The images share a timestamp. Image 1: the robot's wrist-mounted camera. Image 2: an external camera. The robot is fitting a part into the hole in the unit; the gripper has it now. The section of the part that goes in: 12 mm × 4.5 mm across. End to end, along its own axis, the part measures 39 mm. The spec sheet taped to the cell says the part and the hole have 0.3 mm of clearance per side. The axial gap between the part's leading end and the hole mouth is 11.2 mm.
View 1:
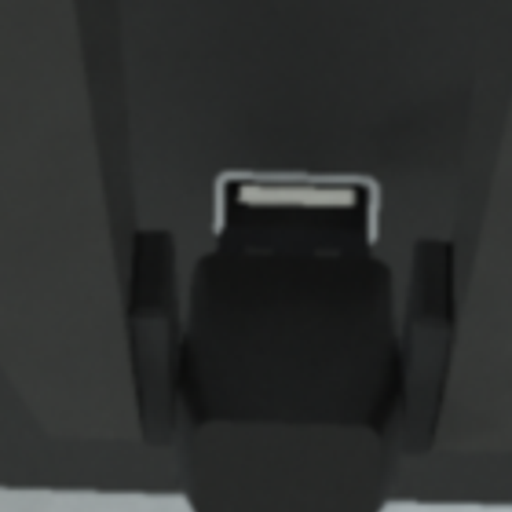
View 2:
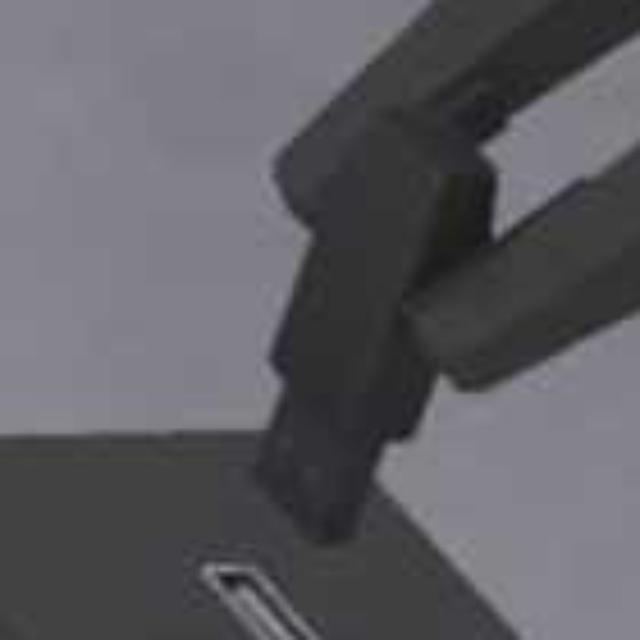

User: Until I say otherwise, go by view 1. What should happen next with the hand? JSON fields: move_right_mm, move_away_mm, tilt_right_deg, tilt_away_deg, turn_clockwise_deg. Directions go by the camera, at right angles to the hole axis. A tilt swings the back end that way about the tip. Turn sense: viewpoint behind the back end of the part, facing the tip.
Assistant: {"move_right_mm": 0.1, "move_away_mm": 0.1, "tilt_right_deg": 0, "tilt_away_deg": 0, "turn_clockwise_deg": 0}
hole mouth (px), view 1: [296, 209]
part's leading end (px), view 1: [293, 254]
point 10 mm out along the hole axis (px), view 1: [295, 250]
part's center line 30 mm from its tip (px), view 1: [288, 413]
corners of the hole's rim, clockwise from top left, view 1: [223, 178], [371, 183], [368, 239], [222, 234]
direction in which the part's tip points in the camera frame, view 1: [0.01, -0.38, 0.93]
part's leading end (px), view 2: [298, 510]
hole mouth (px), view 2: [261, 608]
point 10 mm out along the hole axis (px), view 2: [294, 521]
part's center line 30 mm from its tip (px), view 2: [403, 232]
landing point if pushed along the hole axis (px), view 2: [261, 608]
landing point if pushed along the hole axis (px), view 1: [295, 207]
